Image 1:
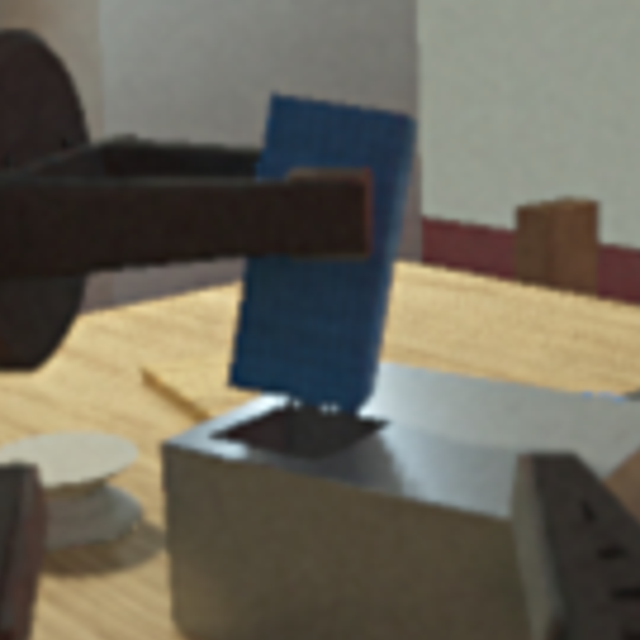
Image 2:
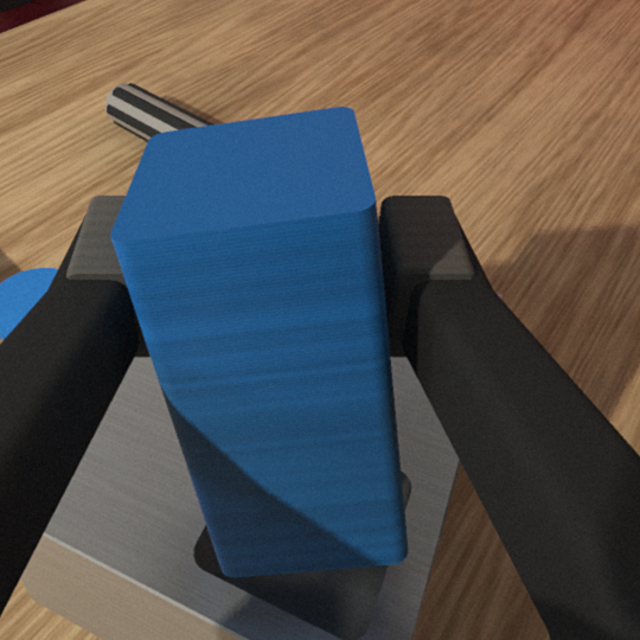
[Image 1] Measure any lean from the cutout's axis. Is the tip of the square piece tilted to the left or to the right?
The tip is tilted to the left.
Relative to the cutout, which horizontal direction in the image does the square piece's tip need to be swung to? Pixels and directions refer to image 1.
Right
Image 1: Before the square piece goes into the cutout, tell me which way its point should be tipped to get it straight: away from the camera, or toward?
Away
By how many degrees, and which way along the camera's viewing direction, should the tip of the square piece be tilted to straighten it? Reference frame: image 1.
7° away from the camera
